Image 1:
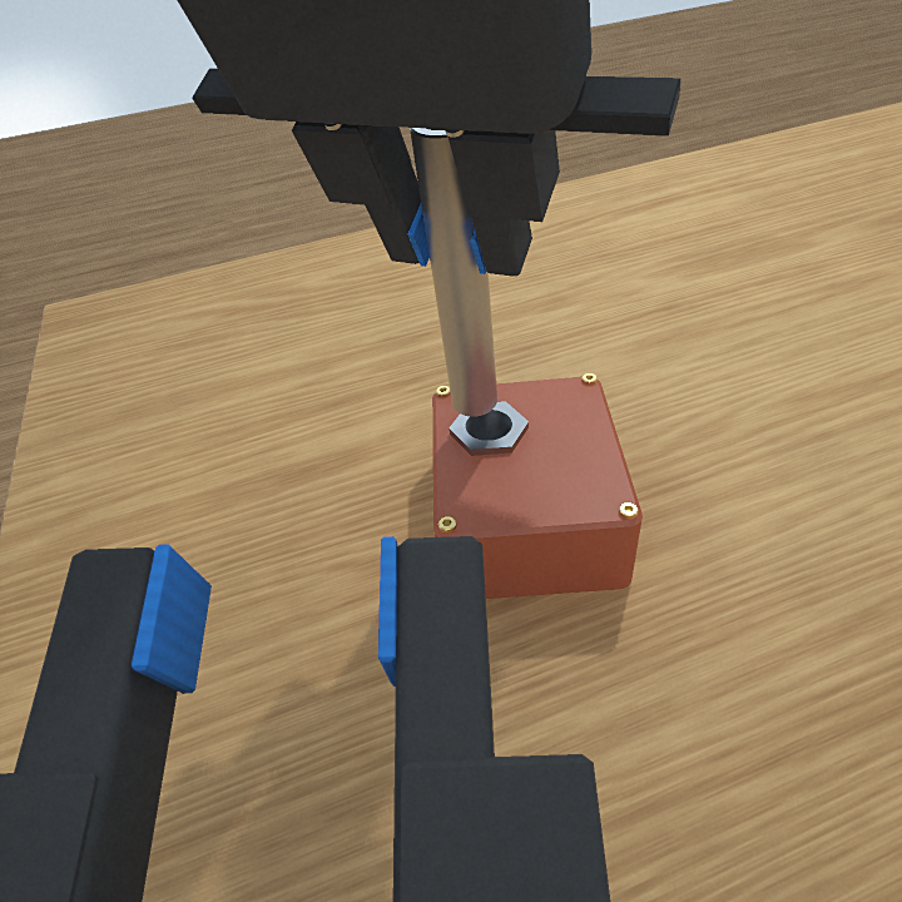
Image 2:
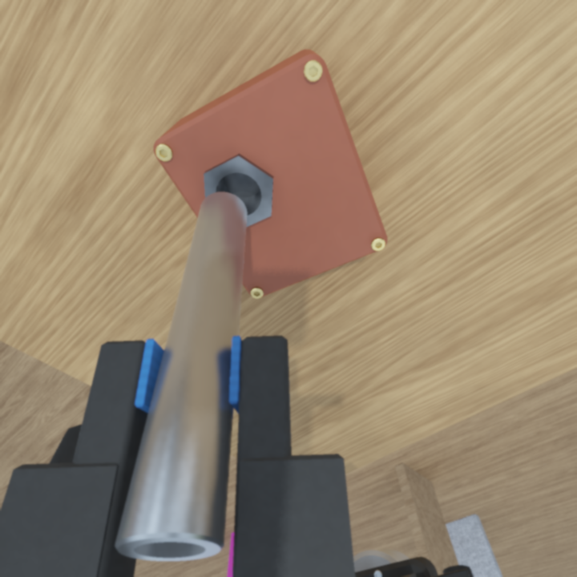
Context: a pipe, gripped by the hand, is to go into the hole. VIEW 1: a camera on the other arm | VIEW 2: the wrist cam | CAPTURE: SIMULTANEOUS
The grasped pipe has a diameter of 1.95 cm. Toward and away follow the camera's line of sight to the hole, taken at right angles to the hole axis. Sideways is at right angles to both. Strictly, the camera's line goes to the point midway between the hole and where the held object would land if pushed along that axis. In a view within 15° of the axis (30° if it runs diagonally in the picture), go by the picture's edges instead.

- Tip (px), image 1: (474, 399)
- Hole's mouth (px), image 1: (488, 424)
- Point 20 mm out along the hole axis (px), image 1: (486, 388)
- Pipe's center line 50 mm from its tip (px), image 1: (463, 304)
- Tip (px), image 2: (223, 212)
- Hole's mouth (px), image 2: (238, 195)
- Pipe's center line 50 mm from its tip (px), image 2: (210, 296)
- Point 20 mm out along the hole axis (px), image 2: (233, 214)
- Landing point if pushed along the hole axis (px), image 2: (228, 199)
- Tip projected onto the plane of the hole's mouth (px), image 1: (476, 425)
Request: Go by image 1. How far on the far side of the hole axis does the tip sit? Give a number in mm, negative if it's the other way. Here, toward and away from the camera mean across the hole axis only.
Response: 0
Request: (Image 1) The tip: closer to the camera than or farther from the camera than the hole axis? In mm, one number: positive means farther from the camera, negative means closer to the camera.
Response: 0
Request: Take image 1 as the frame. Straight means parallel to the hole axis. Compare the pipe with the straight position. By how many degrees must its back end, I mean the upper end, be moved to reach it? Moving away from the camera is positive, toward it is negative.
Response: +8°
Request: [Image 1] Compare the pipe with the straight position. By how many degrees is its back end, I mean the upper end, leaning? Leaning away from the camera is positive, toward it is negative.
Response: -8°
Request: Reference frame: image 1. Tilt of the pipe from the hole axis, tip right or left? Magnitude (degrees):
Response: Right, 1°
